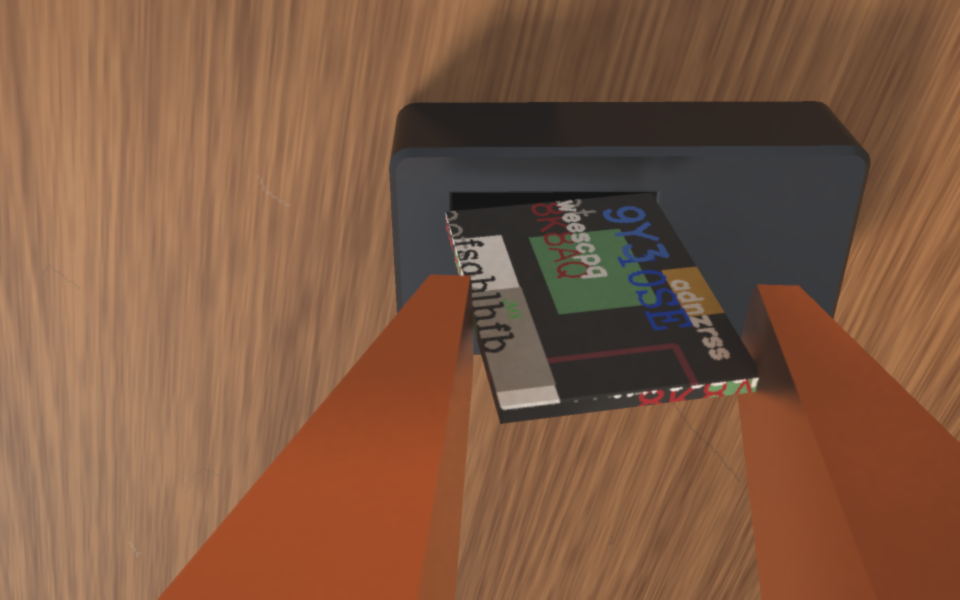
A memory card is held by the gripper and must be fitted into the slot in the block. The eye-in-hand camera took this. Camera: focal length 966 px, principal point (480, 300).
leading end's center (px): (549, 209)
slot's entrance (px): (554, 203)
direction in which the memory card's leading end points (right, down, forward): [-0.18, -0.60, 0.78]
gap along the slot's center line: 5.2 mm
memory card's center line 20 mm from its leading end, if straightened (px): (564, 304)
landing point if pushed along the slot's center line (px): (545, 188)
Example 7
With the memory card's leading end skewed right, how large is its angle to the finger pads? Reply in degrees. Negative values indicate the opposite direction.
-14
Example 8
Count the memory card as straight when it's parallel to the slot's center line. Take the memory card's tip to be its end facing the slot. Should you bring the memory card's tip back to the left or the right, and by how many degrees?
The right, 8°
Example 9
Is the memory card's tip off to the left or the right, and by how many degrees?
The left, 8°
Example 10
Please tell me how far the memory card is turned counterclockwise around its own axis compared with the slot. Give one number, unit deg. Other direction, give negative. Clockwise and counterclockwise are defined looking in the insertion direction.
0
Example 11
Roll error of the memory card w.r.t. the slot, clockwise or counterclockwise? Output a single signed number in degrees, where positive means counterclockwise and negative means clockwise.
0
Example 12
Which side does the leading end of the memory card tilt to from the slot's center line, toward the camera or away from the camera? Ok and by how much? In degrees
toward, 7 deg
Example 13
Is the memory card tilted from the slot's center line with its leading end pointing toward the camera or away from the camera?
toward
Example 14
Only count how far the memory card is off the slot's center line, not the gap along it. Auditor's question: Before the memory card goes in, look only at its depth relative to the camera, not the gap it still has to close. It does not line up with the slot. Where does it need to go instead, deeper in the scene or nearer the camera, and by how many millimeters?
Deeper in the scene, 2.1 mm
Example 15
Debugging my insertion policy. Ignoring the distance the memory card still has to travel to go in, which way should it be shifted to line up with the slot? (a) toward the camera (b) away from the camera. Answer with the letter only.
b
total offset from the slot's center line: 2.3 mm
